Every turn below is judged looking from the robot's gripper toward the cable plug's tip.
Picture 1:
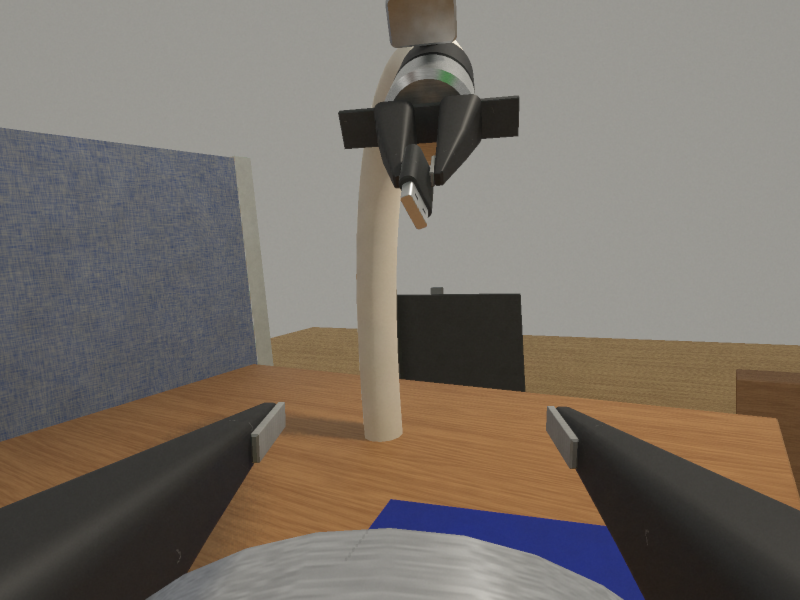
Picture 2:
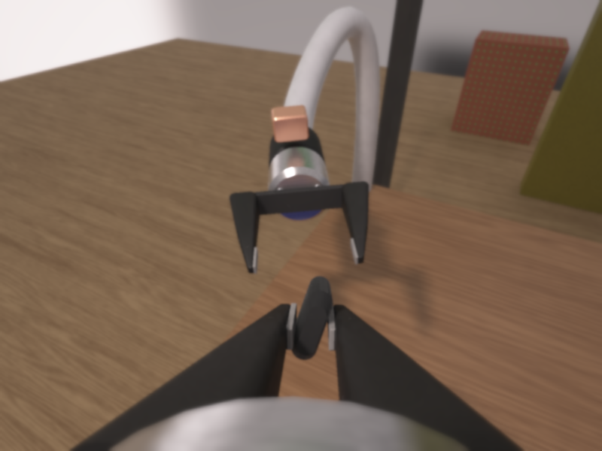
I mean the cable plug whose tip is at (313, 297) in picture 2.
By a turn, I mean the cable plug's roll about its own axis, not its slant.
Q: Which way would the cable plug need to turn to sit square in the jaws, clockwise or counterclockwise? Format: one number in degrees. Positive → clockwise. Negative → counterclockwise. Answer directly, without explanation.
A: -19

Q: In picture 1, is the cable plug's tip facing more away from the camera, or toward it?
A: toward
